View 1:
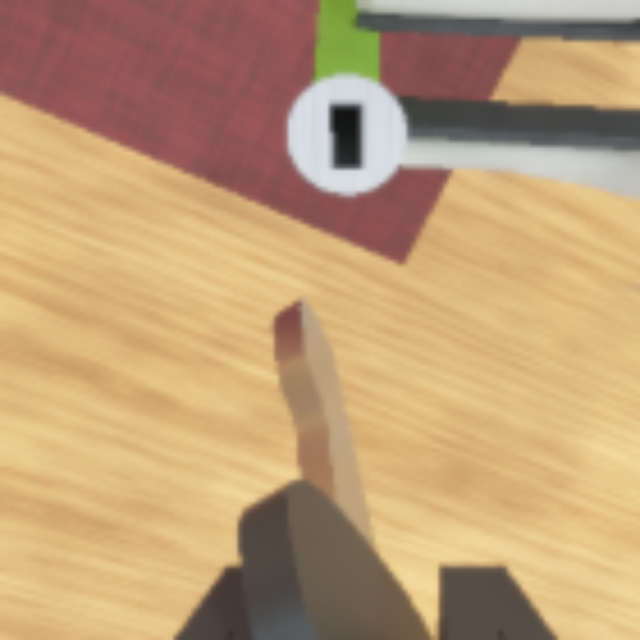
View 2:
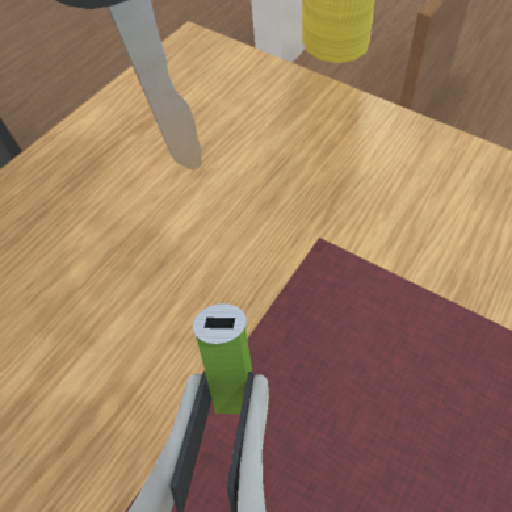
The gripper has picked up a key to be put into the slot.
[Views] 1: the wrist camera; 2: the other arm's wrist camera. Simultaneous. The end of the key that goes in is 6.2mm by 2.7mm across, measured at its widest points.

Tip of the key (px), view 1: (295, 313)
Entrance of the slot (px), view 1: (347, 135)
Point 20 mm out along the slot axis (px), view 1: (345, 215)
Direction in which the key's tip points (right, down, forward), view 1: [-0.14, -0.71, 0.70]
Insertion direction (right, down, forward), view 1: [0.00, -0.63, 0.78]
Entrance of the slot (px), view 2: (219, 323)
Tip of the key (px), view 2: (194, 164)
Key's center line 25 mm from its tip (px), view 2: (141, 31)
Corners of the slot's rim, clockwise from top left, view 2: (206, 317), (235, 317), (233, 328), (203, 328)
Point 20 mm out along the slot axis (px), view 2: (206, 259)
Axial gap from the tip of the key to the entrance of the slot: 40.0 mm
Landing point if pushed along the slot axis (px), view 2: (222, 310)
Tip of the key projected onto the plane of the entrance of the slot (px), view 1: (308, 136)

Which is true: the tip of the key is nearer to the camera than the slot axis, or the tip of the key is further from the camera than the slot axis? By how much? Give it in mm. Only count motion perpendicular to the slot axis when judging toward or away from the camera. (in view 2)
Further, 3.7 mm

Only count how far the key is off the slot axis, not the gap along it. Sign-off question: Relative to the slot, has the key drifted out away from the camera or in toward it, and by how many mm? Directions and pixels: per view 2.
Out away from the camera, 3.7 mm

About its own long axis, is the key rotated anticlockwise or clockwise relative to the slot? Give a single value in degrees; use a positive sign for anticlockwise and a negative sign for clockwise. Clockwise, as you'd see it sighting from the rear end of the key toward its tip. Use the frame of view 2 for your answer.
31

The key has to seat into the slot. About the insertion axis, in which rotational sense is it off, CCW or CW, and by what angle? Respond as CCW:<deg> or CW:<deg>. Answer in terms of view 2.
CCW:31

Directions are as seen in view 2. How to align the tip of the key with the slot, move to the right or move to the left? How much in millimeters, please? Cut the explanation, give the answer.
Left, 1.1 mm

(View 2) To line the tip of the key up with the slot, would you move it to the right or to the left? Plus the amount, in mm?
Left, 1.1 mm

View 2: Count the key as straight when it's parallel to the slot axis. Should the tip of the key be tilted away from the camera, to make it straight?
No

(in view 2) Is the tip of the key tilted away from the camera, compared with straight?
Yes

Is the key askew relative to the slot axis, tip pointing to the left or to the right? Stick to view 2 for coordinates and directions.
Right

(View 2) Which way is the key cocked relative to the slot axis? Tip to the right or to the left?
Right

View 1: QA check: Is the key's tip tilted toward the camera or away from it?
The tip is tilted 6° toward the camera.

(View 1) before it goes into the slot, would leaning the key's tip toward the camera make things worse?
yes
